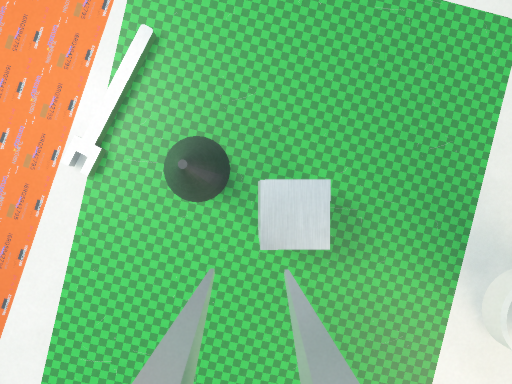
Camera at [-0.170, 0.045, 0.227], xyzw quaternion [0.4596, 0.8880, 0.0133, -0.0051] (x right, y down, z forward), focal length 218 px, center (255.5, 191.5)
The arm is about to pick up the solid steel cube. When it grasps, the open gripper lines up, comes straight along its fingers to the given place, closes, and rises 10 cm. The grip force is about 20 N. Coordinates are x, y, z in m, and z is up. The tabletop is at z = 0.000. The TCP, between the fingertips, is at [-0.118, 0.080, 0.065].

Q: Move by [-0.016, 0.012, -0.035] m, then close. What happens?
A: The fingers miss it, and close on air.

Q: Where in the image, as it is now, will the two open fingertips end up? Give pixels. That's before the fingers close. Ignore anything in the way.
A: [241, 249] and [298, 250]

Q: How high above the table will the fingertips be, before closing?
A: 0.031 m

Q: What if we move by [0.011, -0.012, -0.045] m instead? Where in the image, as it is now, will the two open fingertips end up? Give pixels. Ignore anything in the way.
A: [205, 254] and [260, 255]

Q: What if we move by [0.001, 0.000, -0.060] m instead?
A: [223, 249] and [274, 249]

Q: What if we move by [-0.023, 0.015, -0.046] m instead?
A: [249, 241] and [303, 242]

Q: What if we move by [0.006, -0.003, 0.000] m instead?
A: [206, 275] and [276, 276]

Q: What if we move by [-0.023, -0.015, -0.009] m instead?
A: [217, 231] and [284, 232]

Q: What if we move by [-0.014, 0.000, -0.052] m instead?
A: [232, 238] and [284, 239]

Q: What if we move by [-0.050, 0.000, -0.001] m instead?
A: [253, 215] and [322, 216]
